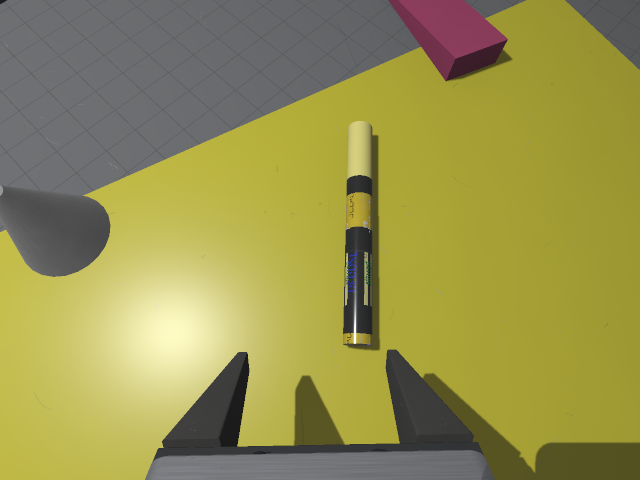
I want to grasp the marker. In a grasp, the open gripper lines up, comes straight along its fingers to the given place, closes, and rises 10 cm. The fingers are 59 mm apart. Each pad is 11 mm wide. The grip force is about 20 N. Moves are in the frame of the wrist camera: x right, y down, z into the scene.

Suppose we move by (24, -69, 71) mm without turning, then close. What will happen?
It's held firmly, and lifts cleanly.

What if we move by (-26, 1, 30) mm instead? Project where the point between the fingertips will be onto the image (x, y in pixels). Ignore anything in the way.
(265, 343)

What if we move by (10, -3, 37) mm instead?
(337, 331)
